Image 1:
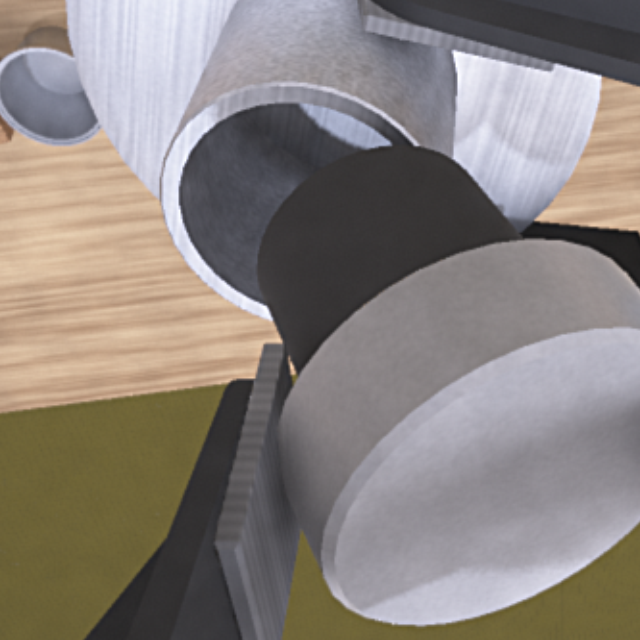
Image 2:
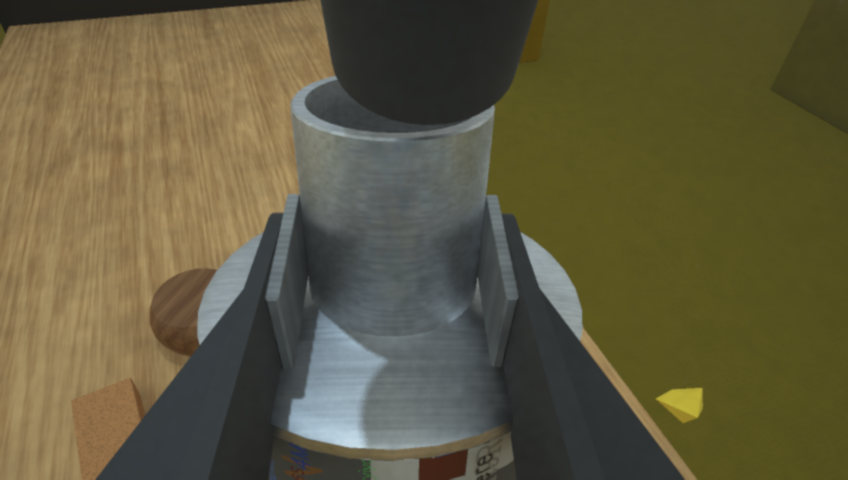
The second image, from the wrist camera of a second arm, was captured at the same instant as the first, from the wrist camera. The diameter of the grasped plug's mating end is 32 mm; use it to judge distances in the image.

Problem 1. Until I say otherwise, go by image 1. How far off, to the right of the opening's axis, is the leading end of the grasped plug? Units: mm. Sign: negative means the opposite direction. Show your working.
Leading end at (375, 249), opening at (306, 218)
Gap along the axis ≈ 10.8 mm
Pushed straight in, it lands at (382, 204)
Its miss has a component of 72.0 px to the right
Scale that way ≈ 7.7 px/mm
Offset = 72.0 / 7.7 = 9.4 mm
=> 9.4
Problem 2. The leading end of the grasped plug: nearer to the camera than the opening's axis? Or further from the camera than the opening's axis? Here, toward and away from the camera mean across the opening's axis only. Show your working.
Image 1: leading end at (375, 249), opening at (306, 218)
Image 2: leading end at (424, 54), opening at (393, 99)
Let g be the gap along the axis, d the offset away from image 1's camera, and s the offset to the right in image 1
s ≈ 9.4 mm
In image 1 it looks 1.4 mm out along the axis: 0.55 g + 0.83 d - 0.05 s = 1.4
In image 2 it looks 7.3 mm out along the axis: 0.95 g - 0.01 d - 0.32 s = 7.3
Solving: g = 10.8 mm, d = -4.9 mm
=> Nearer
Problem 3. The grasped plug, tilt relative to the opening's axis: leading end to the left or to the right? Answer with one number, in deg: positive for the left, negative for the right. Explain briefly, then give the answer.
Leading end at (375, 249)
30 mm back along its center line: (478, 415)
If it were straight, that would be at (351, 409)
The difference has a component of 128.1 px to the right
At about 9.28 px/mm, that's 128.1 / 9.28 = 13.8 mm
Its back end leans asin(13.8 / 30) = 27° that way, so its leading end points to the left
=> 27
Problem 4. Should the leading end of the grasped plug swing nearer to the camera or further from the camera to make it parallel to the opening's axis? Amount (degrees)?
Further, 1°
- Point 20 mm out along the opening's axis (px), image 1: (284, 307)
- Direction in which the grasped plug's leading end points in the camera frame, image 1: [-0.47, -0.71, 0.53]
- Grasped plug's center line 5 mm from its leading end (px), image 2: (426, 28)
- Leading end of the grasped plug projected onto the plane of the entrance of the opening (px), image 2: (422, 117)
